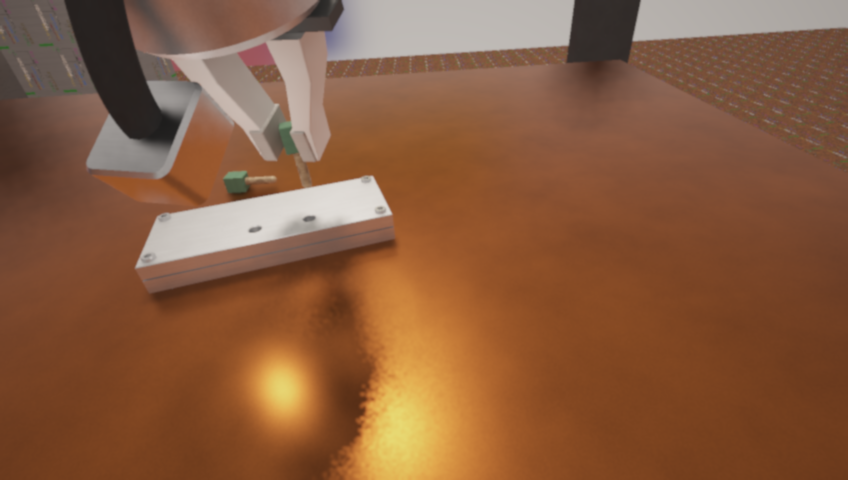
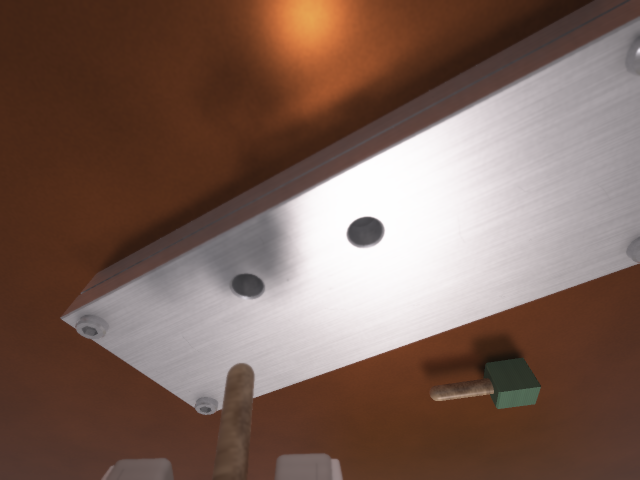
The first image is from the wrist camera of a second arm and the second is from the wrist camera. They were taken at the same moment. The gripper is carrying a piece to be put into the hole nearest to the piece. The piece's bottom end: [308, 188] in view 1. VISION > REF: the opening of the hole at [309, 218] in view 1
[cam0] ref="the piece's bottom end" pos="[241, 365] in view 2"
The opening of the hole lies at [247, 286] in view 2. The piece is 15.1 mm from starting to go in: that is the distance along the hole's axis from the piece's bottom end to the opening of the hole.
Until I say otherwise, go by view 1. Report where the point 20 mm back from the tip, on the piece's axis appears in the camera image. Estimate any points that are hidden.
[298, 153]
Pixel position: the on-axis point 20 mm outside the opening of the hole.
[301, 186]
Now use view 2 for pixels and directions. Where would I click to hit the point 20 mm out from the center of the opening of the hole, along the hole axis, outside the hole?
[229, 365]
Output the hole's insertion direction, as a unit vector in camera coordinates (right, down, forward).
[-0.03, -0.57, 0.82]
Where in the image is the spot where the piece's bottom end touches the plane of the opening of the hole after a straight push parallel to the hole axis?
[252, 309]
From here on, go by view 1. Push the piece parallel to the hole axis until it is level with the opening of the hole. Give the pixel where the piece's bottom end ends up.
[313, 211]
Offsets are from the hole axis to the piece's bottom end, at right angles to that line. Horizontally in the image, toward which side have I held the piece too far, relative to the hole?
The right.
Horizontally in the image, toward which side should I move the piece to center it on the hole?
The left.
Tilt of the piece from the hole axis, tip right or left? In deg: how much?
right, 2 deg
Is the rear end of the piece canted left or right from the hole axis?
left
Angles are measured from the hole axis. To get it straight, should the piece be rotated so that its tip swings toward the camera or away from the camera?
Away from the camera
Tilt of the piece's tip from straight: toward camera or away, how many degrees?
Toward, 4°
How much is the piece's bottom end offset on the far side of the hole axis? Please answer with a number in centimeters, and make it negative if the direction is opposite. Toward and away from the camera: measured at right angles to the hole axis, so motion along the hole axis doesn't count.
+0.64
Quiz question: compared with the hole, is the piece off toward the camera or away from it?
Away from it
